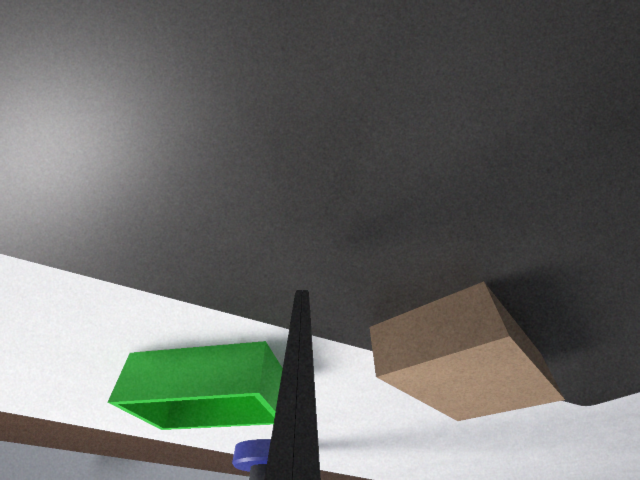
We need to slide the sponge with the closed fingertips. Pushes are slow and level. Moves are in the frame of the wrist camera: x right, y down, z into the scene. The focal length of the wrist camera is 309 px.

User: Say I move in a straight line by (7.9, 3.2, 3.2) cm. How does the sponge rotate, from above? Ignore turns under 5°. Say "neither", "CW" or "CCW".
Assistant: CW

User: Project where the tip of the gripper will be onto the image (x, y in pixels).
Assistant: (461, 345)

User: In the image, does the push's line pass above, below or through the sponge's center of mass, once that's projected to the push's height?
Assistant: Above it
